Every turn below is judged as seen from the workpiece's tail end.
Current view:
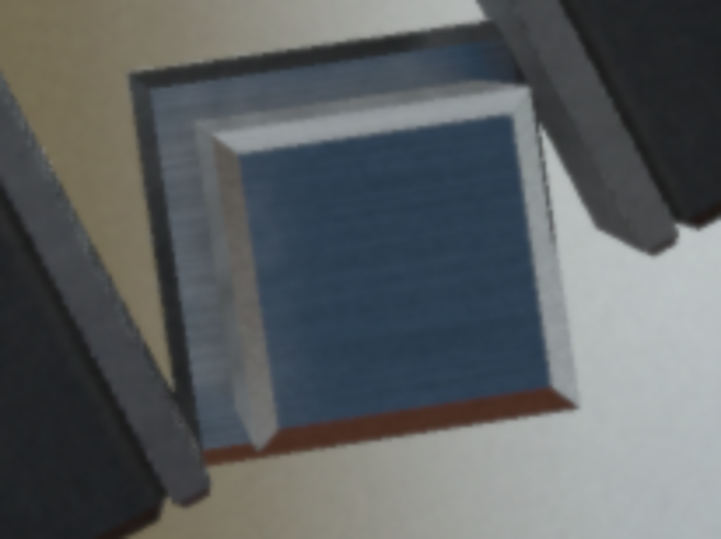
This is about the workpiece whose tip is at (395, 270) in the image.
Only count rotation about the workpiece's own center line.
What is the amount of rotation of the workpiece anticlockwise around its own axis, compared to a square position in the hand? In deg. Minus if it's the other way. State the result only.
20
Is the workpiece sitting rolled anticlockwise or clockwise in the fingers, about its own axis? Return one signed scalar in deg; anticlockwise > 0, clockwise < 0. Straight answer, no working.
20
